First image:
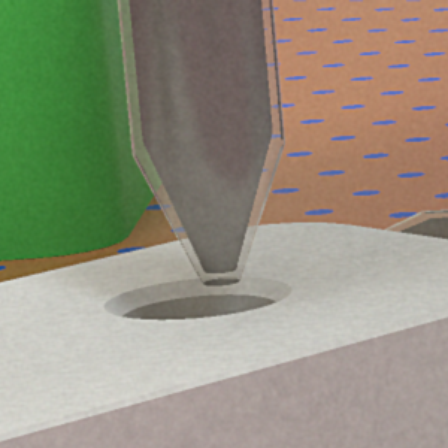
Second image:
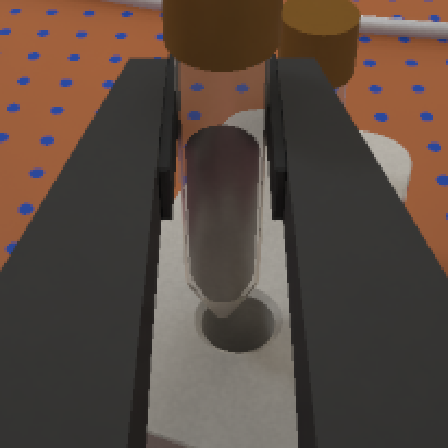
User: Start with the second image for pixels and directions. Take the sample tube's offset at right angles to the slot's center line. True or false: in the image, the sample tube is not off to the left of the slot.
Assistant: False
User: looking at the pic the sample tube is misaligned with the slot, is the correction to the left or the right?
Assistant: to the right
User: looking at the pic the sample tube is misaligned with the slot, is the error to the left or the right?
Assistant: to the left
